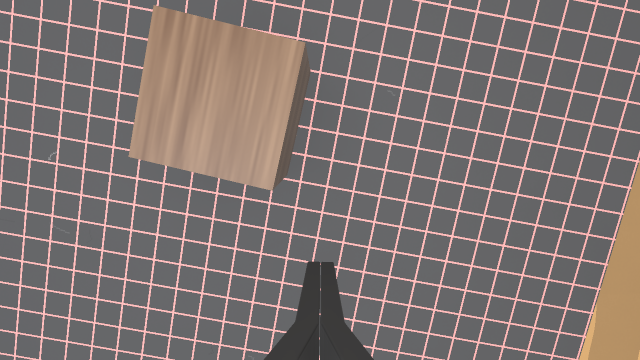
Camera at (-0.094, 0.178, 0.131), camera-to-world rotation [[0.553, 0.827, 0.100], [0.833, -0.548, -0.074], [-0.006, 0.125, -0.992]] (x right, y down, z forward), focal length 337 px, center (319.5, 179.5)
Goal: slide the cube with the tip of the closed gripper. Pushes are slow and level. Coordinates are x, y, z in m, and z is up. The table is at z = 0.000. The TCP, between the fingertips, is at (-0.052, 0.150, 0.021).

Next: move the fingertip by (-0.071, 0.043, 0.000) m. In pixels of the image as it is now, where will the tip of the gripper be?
(308, 30)

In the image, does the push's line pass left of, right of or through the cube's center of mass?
Right of it

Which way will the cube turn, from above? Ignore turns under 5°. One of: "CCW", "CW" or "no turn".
CCW
